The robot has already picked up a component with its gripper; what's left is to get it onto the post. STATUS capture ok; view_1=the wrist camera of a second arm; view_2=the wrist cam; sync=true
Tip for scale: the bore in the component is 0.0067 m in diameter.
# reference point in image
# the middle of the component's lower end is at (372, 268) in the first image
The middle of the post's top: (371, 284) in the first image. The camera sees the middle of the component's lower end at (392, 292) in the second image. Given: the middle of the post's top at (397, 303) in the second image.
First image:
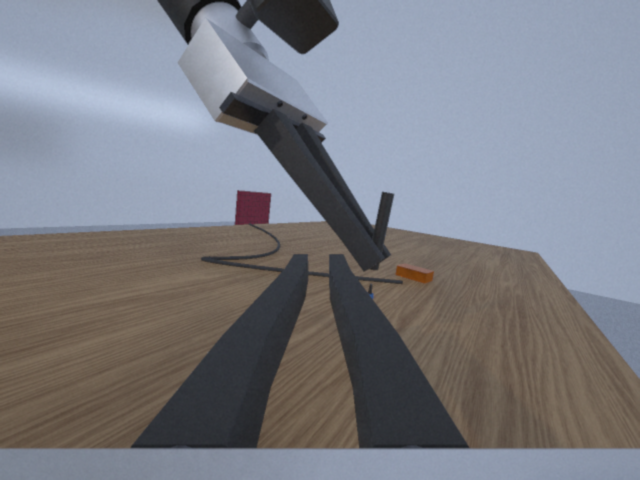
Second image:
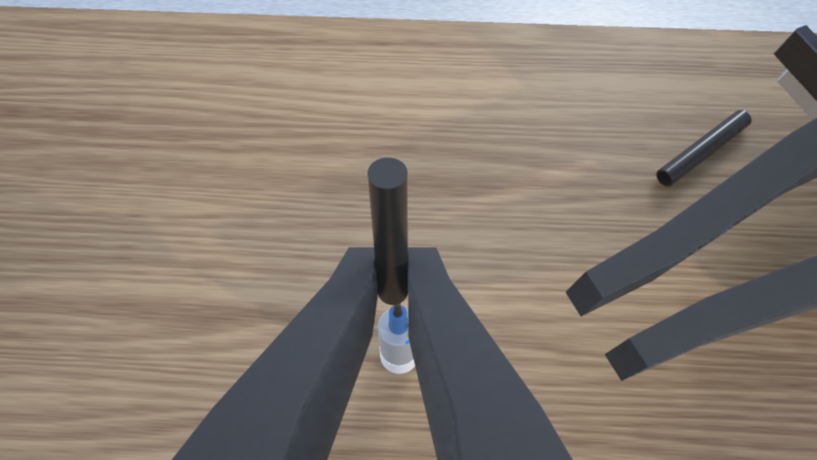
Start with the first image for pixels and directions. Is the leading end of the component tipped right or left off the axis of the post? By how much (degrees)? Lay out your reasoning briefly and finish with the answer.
Leading end at (372, 268)
50 mm back along its center line: (387, 197)
If it were straight, that would be at (383, 197)
The difference has a component of 4.1 px right
At about 1.51 px/mm, that's 4.1 / 1.51 = 2.7 mm
Its rear end leans asin(2.7 / 50) = 3° that way, so its leading end points left
So: 3° left
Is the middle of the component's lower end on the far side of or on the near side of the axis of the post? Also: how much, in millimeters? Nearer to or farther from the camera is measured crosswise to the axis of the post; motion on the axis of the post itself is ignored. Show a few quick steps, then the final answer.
The first image: leading end at (372, 268), post at (371, 284)
The second image: leading end at (392, 292), post at (397, 303)
Let g be the gap along the axis, d the offset away from the first image's camera, and s the offset to the right in the first image
s ≈ -0.8 mm
In the first image it looks 10.6 mm out along the axis: 0.96 g + 0.27 d = 10.6
In the second image it looks -1.2 mm across the axis (right is positive): -0.97 d - 0.25 s = -1.2
Solving: g = 10.6 mm, d = 1.4 mm
So: 1.4 mm to the far side
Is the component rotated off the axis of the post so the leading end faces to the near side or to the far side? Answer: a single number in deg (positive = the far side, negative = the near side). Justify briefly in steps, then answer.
If it were straight, the component would be seen about 77° from end-on
It's seen about 76° from end-on
Its rear end leans 77 - 76 = 1° to the near side, so its leading end points to the far side
So: 1
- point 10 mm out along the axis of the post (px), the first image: (373, 270)
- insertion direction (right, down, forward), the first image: [-0.12, 0.98, 0.17]
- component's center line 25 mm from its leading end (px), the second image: (390, 244)
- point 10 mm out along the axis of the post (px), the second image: (396, 289)
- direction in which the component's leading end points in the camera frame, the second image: [0.00, 0.56, 0.83]
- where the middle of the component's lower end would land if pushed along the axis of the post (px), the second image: (393, 307)
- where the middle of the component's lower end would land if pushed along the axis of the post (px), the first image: (370, 283)
